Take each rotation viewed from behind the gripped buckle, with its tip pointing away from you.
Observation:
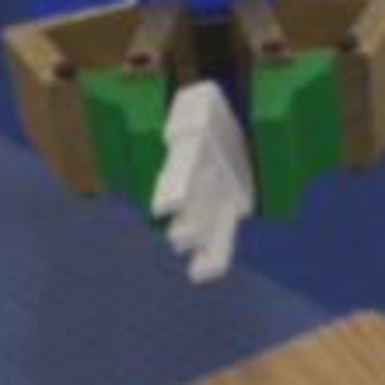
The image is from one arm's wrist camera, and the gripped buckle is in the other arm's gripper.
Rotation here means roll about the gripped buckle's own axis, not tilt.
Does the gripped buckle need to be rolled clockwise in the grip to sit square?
no
